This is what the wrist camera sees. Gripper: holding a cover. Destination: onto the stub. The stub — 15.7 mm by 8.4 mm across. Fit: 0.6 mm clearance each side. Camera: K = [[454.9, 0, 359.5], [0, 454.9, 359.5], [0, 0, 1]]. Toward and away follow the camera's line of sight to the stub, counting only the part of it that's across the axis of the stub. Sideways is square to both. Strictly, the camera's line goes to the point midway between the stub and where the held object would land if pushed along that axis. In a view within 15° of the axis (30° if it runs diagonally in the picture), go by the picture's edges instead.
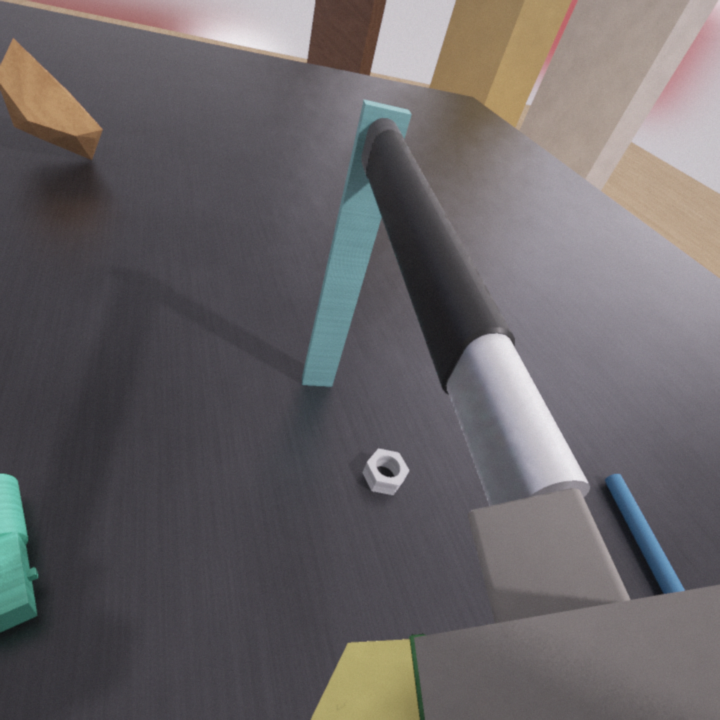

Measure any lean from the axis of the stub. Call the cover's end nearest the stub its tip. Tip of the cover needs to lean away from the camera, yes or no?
No
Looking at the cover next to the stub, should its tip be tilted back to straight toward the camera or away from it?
Its tip should be tilted back toward the camera.
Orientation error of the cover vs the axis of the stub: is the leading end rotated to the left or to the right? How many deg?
Right, 3 degrees
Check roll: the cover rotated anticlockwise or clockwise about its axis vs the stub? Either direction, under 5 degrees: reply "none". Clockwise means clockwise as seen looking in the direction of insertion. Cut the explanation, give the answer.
Anticlockwise
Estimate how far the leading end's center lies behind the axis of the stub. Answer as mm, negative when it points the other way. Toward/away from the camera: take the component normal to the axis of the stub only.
0.3
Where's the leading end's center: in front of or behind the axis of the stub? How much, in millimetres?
Behind, 0.3 mm
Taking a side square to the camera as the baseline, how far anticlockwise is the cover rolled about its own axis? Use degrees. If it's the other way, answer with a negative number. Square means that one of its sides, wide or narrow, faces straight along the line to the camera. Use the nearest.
-4
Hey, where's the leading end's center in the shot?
[527, 533]
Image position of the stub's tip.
[542, 511]
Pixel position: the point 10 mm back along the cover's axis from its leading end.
[556, 617]
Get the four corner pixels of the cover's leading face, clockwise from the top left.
[465, 509], [579, 484], [578, 553], [488, 570]
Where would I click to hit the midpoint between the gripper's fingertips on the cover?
[564, 659]
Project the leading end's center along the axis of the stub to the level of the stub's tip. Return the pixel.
[521, 518]
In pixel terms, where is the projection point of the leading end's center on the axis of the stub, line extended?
[548, 526]
